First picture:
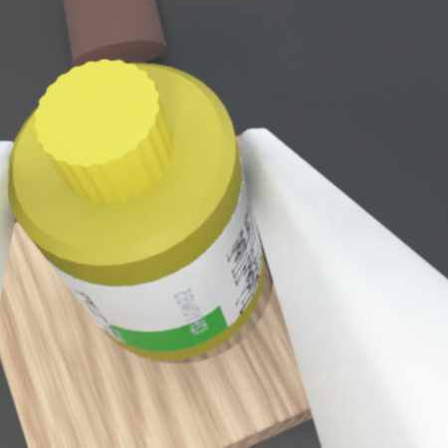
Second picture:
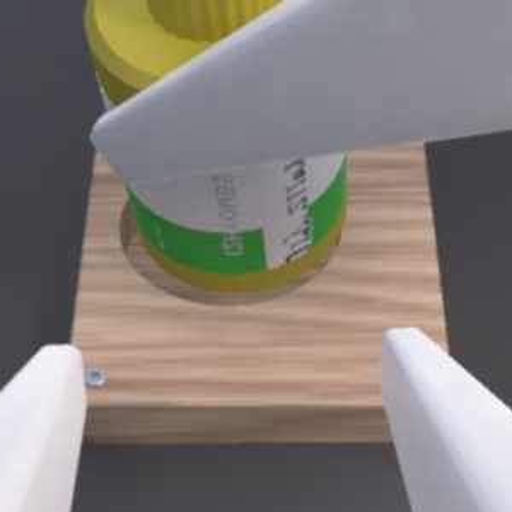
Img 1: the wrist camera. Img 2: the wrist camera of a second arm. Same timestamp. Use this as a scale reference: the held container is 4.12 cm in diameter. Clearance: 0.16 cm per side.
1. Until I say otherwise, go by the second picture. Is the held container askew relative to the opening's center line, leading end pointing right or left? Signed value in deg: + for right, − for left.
4
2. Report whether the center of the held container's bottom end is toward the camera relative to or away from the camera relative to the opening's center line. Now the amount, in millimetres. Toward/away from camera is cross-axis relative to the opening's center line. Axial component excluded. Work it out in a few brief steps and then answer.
The second picture: leading end at (241, 212), opening at (230, 222)
The first picture: leading end at (175, 275), opening at (178, 271)
Let g be the gap along the axis, d the offset away from the second picture's camera, and s the offset to the right in the second picture
s ≈ 2.3 mm
In the second picture it looks 1.8 mm out along the axis: 0.71 g + 0.7 d = 1.8
In the first picture it looks -0.8 mm across the axis (right is positive): 0.95 d + 0.32 s = -0.8
Solving: g = 4.1 mm, d = -1.6 mm
Final answer: toward, 1.6 mm
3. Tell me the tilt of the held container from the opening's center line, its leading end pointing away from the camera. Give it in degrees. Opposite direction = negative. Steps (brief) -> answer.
If it were straight, the held container would be seen about 46° from end-on
It's seen about 39° from end-on
Its tail end leans 46 - 39 = 7° toward the camera, so its leading end points away from the camera
Final answer: 7
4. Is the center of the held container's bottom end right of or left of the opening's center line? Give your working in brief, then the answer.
Leading end at (241, 212), opening at (230, 222)
Gap along the axis ≈ 4.2 mm
Pushed straight in, it lands at (242, 228)
Its miss has a component of 11.6 px right
Scale that way ≈ 5.03 px/mm
Offset = 11.6 / 5.03 = 2.3 mm
Final answer: right
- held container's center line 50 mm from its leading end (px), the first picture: (120, 162)
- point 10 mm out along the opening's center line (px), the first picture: (176, 253)
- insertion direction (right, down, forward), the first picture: [0.07, 0.50, 0.86]
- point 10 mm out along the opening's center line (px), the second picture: (228, 185)
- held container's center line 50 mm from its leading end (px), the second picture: (214, 14)
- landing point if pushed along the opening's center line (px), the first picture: (176, 282)
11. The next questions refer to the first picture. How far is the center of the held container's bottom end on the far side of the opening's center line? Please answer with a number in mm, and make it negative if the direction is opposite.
-2.7
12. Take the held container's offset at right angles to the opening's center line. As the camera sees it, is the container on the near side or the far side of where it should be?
the near side
